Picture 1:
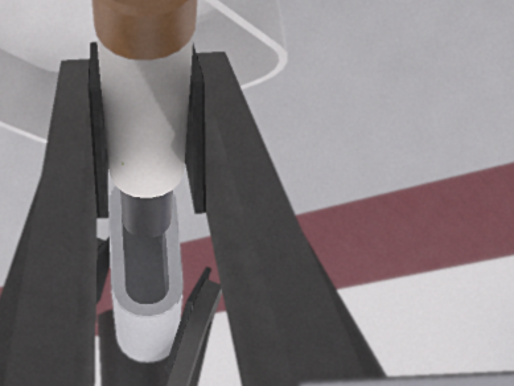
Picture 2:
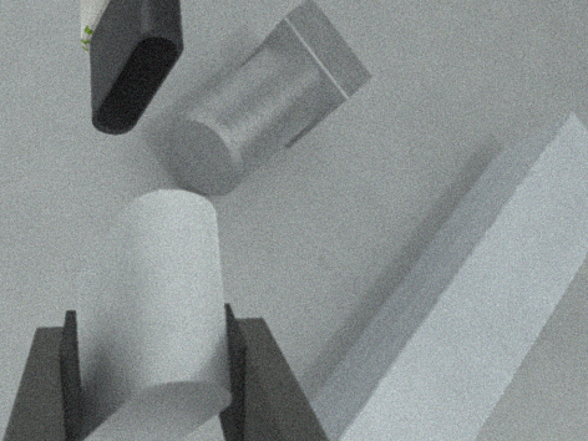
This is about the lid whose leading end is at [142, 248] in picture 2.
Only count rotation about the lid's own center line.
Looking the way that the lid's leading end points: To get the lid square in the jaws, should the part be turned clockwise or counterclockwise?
counterclockwise
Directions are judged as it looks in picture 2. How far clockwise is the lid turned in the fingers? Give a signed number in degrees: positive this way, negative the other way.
25
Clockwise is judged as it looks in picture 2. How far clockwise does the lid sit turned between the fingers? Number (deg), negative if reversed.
25
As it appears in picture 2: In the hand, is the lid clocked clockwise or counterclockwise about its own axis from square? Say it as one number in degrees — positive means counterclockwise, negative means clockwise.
-25
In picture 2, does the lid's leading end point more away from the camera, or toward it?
away
